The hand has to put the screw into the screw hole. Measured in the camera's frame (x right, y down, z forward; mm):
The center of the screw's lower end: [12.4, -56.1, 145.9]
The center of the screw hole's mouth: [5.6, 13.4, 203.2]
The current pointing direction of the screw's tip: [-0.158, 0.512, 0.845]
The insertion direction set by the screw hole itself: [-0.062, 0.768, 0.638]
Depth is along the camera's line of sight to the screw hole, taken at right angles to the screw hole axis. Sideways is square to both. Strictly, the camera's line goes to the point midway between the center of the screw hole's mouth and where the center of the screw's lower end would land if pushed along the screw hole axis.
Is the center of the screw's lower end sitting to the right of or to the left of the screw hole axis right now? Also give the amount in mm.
1 mm right

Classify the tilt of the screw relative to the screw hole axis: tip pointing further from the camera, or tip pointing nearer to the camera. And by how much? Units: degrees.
18° further

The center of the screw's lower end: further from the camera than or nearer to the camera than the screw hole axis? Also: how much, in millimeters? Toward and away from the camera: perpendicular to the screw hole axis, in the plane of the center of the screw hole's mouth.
0 mm

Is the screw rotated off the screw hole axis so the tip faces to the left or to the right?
Left
